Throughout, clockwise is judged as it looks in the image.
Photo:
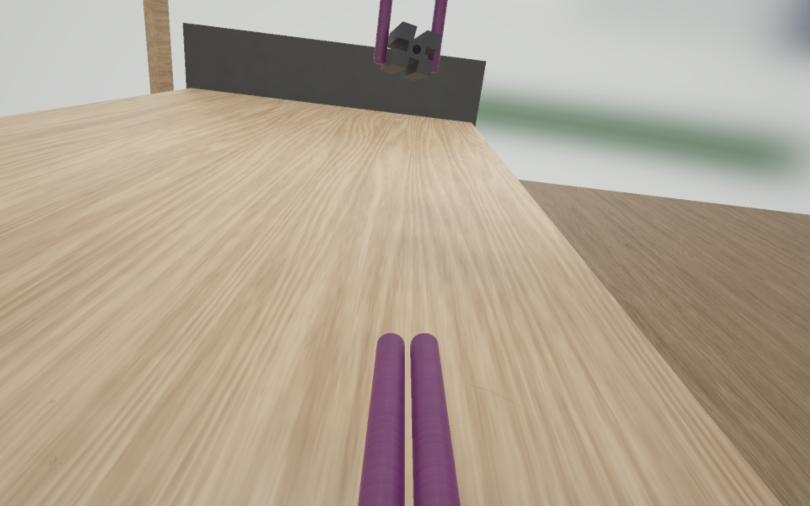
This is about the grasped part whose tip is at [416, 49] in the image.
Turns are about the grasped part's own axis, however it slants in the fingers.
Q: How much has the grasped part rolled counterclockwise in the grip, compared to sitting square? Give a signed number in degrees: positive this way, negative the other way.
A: -9
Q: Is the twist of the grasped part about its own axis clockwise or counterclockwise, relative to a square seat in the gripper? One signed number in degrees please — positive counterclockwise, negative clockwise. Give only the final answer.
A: -9
